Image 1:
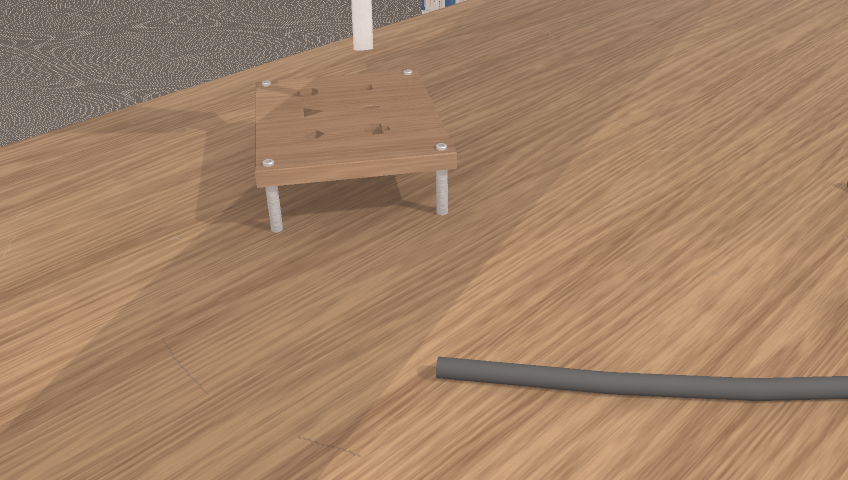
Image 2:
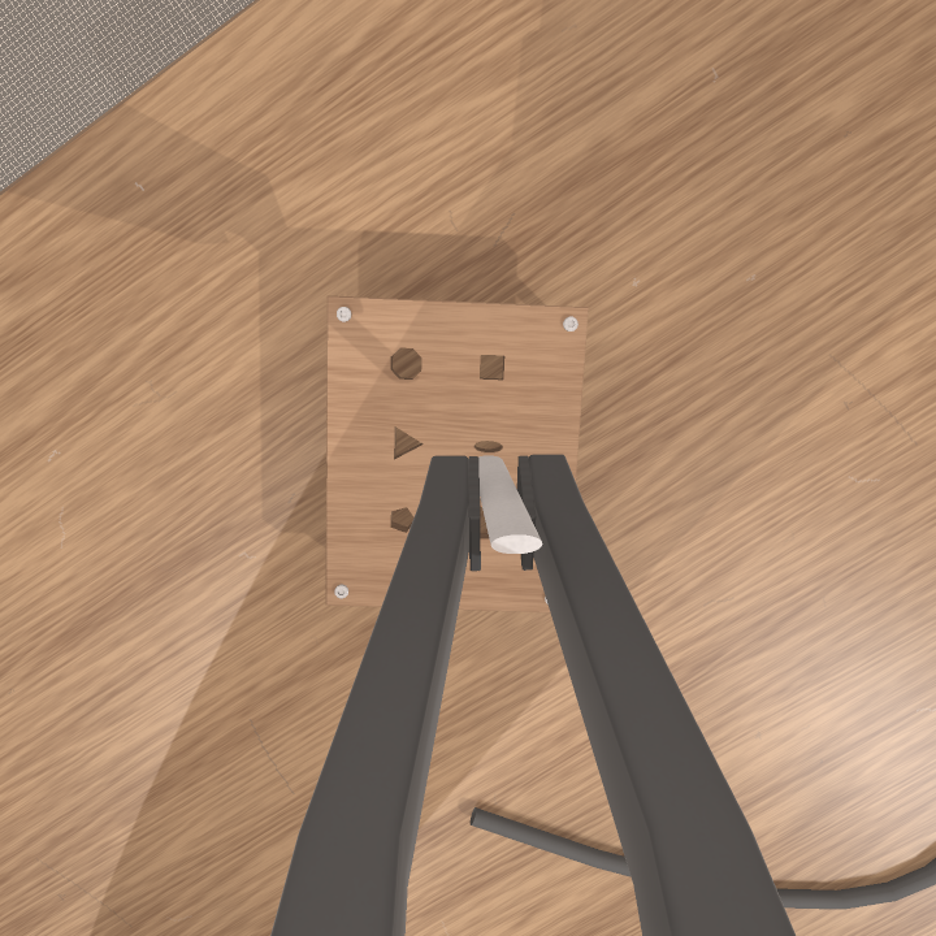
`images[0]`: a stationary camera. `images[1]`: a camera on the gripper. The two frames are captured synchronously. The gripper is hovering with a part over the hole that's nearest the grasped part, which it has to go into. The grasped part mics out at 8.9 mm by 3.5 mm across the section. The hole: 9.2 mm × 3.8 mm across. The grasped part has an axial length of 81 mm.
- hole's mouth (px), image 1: (369, 106)
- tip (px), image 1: (363, 48)
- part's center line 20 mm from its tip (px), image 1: (361, 4)
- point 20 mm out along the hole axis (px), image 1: (367, 65)
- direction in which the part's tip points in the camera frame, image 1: [0.00, 0.86, 0.52]
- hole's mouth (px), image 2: (488, 446)
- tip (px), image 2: (487, 461)
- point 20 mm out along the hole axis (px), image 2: (491, 457)
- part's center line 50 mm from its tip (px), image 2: (502, 502)
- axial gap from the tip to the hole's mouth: 27.7 mm
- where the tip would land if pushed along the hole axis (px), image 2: (483, 446)
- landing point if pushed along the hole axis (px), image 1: (366, 107)

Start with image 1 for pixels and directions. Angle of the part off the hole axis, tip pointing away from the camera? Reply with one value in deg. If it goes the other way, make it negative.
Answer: 0

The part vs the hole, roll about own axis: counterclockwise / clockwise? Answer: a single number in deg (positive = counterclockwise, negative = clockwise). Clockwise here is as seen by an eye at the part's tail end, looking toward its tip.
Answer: 3

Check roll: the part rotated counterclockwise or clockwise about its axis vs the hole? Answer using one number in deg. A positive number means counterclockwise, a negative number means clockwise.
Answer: 3

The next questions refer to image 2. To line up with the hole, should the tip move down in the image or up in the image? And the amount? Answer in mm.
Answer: down, 0.1 mm
